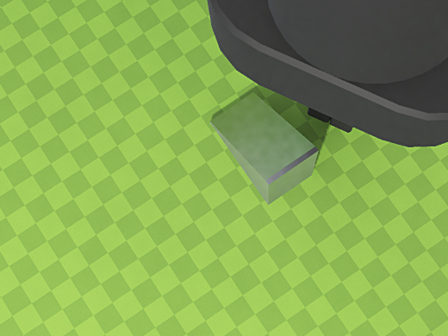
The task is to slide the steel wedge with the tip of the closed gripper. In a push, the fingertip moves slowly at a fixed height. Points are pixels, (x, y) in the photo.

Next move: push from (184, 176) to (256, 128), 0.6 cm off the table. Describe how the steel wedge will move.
It slides, and turns clockwise by about 45° (seen from above).
